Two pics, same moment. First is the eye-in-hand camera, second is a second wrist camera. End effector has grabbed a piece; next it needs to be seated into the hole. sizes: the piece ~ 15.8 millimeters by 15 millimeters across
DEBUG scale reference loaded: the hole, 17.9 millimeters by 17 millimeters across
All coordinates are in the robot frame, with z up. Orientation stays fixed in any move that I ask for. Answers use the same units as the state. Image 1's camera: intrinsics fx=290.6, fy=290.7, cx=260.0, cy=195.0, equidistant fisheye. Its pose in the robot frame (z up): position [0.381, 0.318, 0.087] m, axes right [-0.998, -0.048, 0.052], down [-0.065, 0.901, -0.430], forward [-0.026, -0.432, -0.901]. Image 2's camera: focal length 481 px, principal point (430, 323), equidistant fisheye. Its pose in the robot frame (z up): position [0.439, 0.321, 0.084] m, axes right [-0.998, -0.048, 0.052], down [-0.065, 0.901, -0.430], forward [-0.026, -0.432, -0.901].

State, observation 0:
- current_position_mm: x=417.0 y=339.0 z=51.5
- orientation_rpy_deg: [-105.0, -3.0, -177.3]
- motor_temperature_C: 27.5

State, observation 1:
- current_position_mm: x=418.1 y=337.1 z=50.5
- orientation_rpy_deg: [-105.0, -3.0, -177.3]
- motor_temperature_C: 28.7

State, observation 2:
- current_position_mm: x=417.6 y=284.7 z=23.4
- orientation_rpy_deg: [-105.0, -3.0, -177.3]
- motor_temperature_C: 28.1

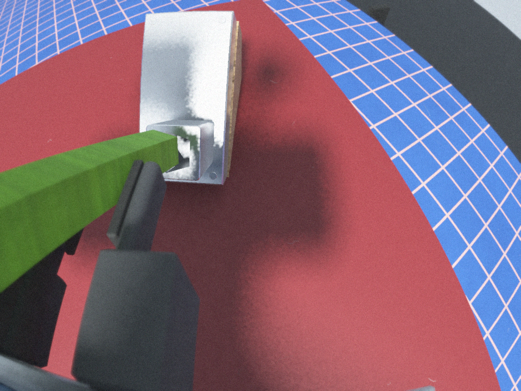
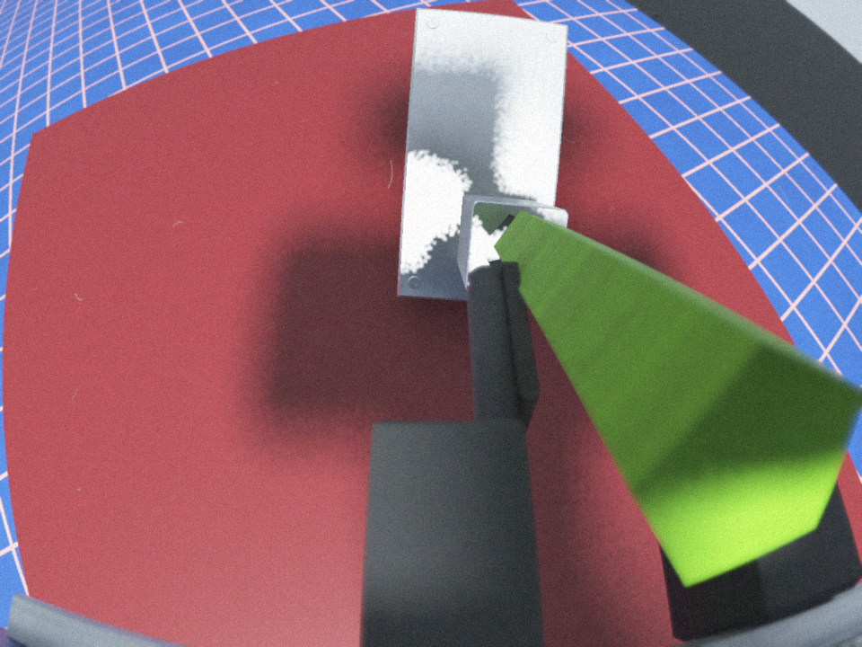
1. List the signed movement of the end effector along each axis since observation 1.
x=-0.5 y=-52.4 z=-27.1
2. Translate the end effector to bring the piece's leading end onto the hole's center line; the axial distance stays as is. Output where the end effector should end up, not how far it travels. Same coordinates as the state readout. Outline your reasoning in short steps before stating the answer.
Now at x=417.6 y=284.7 z=23.4
Move by x=0.0 y=2.4 z=-2.2
x: 417.6 + 0.0 = 417.6
y: 284.7 + 2.4 = 287.1
z: 23.4 - 2.2 = 21.2
So: x=417.6 y=287.1 z=21.2
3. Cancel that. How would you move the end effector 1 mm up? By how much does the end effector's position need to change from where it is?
x=0.0 y=0.0 z=1.0
